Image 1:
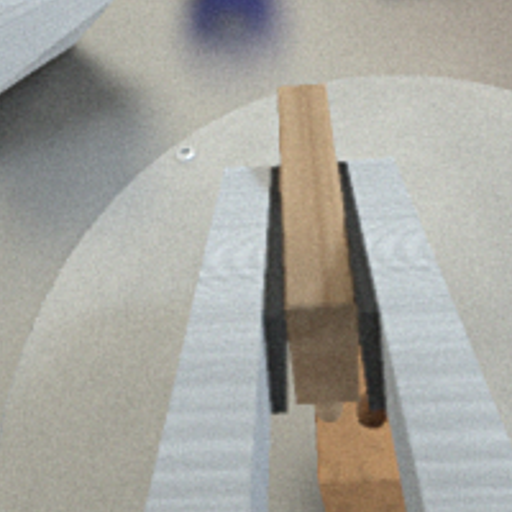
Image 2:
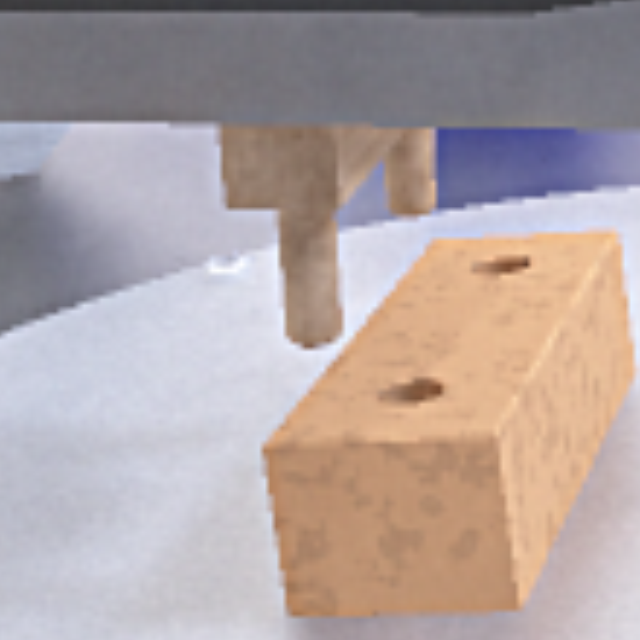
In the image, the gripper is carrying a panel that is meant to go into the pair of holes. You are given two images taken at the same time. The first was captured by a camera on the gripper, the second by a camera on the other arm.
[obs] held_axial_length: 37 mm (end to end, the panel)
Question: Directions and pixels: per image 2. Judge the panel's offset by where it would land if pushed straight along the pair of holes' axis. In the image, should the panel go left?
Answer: No
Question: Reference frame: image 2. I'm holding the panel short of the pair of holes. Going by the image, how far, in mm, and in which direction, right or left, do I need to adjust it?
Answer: 7 mm, right
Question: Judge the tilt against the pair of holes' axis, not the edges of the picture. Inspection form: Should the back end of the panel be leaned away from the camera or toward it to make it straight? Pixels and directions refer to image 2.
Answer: The back end should be leaned 3° away from the camera.
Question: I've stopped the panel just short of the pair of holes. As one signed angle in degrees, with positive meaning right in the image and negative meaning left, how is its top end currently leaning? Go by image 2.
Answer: 4°
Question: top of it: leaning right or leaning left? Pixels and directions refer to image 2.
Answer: right
